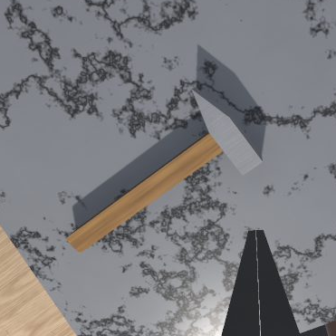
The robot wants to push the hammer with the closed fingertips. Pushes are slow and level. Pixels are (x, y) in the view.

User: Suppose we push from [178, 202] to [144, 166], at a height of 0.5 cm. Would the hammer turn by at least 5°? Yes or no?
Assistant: Yes
